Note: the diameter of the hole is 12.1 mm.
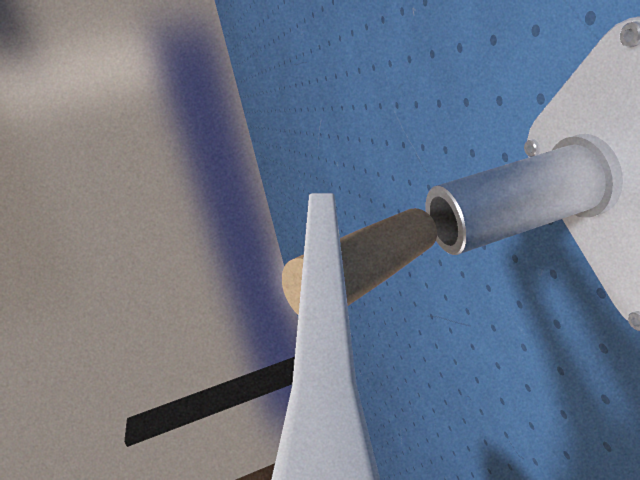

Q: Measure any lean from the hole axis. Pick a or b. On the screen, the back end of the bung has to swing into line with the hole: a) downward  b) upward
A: b
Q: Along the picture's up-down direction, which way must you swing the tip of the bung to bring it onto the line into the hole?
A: Downward
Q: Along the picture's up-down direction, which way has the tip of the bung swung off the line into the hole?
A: Upward
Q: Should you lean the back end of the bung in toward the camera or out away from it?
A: away
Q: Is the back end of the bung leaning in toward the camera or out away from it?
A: toward
